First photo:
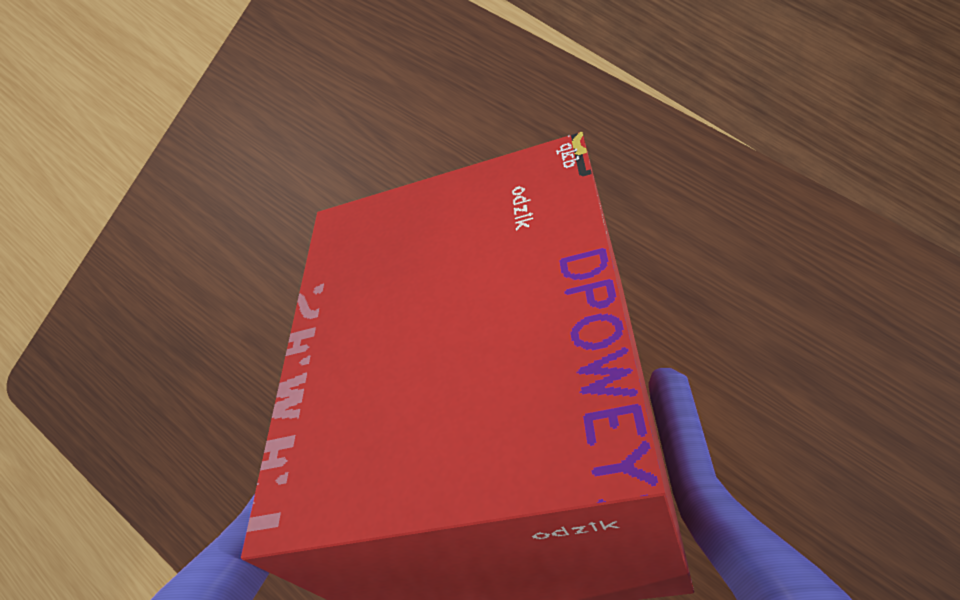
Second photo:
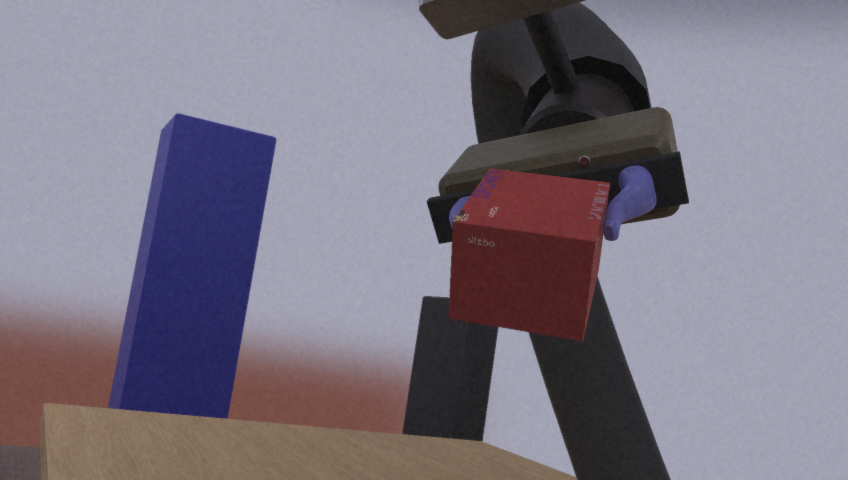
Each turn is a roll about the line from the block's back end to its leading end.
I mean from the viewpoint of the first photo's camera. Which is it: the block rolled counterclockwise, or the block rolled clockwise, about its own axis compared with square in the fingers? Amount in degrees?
18.1 deg counterclockwise

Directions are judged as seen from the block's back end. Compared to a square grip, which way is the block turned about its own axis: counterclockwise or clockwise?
Counterclockwise

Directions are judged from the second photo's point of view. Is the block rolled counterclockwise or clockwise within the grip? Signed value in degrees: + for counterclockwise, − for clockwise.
-18.1

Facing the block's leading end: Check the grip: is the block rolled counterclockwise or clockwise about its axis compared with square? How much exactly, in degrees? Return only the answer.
18.1 deg clockwise
